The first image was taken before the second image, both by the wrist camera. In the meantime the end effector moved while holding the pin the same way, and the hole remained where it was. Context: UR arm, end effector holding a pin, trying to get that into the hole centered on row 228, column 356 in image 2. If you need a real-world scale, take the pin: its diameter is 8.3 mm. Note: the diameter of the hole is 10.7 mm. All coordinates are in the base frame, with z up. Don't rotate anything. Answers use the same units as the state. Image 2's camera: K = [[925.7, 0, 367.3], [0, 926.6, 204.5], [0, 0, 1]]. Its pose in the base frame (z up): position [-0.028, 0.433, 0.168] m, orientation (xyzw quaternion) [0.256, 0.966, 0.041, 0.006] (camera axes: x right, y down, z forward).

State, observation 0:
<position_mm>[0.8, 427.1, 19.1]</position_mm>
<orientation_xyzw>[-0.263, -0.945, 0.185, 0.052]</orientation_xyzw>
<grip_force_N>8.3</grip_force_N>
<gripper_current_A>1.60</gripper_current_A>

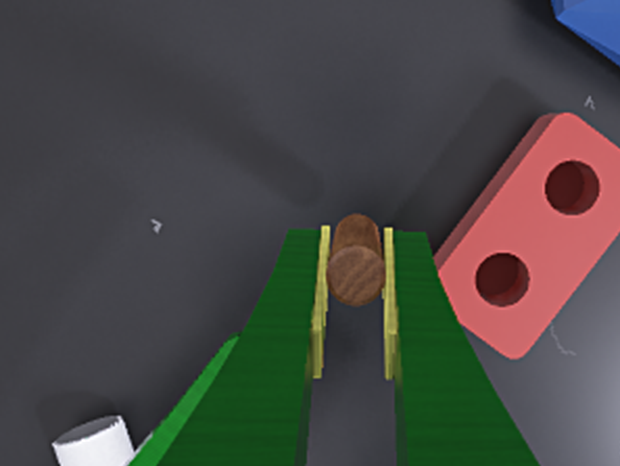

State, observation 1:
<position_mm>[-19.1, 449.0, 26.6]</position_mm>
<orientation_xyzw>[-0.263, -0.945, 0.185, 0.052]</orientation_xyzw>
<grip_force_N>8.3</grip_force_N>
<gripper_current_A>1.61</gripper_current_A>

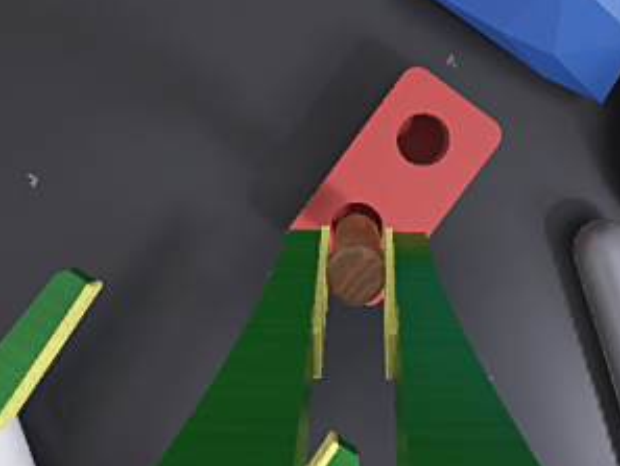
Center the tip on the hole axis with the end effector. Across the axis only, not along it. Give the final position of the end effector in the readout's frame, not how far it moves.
[-19.2, 448.7, 26.6]

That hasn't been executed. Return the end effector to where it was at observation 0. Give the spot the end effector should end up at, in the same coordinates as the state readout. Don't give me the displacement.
[0.8, 427.1, 19.1]

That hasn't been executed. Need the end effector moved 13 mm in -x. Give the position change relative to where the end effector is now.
[-13.0, 0.0, 0.0]
